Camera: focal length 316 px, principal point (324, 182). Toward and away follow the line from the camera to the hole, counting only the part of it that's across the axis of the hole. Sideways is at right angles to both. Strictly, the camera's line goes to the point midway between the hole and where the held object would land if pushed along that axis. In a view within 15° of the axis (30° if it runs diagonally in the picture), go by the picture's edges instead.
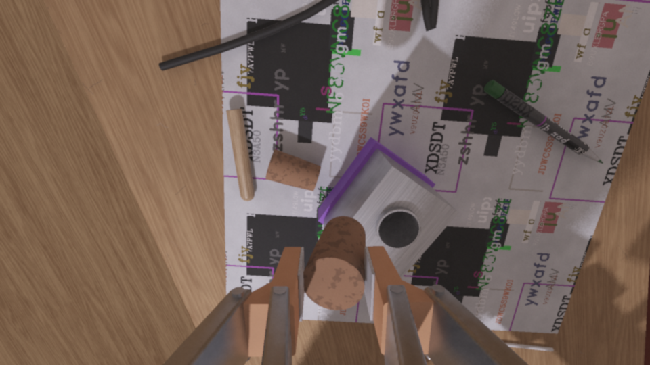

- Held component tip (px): (344, 234)
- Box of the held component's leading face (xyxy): [323, 216, 365, 252]
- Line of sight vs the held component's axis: 31 degrees
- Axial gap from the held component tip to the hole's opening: 32.5 mm
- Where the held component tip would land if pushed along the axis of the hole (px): (341, 213)
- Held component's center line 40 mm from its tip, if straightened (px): (350, 273)
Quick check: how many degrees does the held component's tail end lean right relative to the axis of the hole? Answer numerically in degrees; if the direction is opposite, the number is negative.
-11
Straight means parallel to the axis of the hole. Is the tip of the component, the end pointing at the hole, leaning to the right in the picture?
Yes
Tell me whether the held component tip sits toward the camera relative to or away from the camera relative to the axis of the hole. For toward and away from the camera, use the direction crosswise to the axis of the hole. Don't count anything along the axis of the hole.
Toward
